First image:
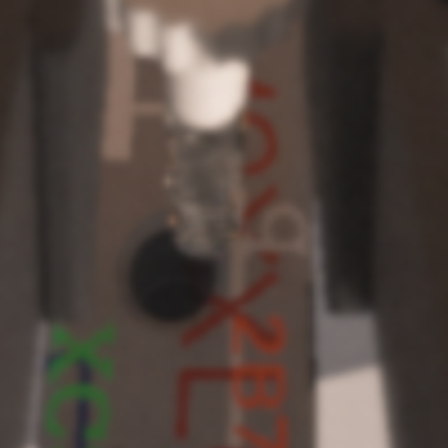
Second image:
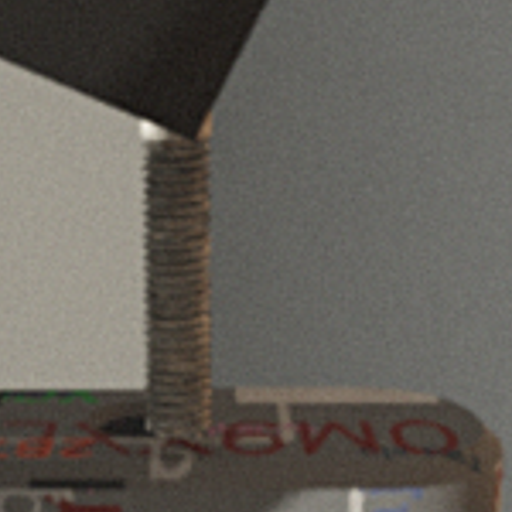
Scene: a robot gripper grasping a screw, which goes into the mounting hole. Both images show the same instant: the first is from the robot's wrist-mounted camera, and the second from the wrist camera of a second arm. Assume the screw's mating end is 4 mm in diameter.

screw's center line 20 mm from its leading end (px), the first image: (205, 59)
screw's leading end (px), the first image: (206, 221)
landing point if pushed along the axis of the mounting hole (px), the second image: (178, 429)
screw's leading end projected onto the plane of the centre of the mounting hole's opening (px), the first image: (206, 222)

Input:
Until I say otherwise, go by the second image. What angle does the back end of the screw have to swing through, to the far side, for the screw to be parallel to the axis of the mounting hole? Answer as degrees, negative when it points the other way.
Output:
0
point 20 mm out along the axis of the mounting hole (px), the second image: (133, 84)
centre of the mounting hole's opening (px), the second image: (139, 418)

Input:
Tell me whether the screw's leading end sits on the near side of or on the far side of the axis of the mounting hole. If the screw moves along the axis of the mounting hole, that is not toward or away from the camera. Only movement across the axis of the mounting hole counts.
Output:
near side

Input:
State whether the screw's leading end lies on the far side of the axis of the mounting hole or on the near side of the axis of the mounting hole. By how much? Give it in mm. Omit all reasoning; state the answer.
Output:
near side, 1.9 mm
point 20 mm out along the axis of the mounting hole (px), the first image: (165, 112)
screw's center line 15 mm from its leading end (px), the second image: (176, 174)
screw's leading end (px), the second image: (178, 426)
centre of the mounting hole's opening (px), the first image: (172, 269)
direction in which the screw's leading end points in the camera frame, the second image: [0.00, 0.97, 0.22]
